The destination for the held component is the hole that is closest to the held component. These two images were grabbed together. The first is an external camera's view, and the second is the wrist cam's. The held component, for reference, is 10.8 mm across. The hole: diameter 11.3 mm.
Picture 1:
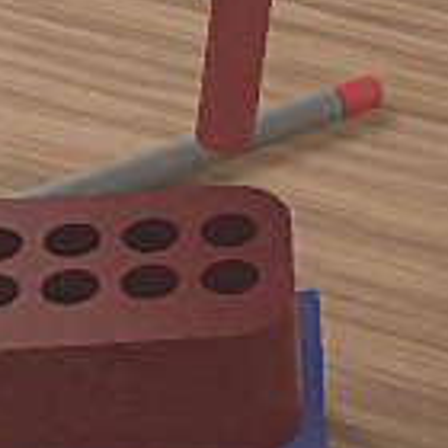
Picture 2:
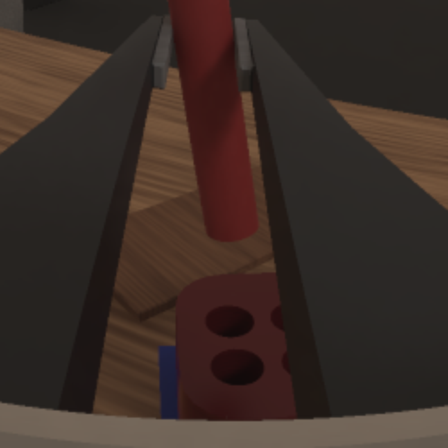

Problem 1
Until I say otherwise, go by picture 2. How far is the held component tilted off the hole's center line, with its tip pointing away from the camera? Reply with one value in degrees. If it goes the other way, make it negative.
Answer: -1
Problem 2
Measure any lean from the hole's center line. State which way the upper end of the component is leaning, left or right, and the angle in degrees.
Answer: Left, 10 degrees
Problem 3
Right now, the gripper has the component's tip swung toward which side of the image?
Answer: Right
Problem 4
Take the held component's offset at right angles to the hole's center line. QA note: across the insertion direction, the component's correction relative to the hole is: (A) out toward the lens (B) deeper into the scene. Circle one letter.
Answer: B
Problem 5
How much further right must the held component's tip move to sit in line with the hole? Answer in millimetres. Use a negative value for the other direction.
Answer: 0.5
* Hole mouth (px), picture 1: [229, 276]
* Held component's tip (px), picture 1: [224, 136]
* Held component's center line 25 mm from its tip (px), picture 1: [238, 26]
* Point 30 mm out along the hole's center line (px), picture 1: [218, 146]
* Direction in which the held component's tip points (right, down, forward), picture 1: [-0.12, 0.80, 0.59]
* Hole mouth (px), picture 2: [229, 321]
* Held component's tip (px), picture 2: [232, 227]
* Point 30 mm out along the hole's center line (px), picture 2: [235, 215]
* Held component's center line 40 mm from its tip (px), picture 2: [203, 39]
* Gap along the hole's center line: 29.6 mm
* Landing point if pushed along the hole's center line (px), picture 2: [226, 331]
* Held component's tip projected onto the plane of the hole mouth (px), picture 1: [235, 265]
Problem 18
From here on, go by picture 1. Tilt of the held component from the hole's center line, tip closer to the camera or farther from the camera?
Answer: Farther
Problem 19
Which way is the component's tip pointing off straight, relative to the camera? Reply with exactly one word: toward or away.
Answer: away
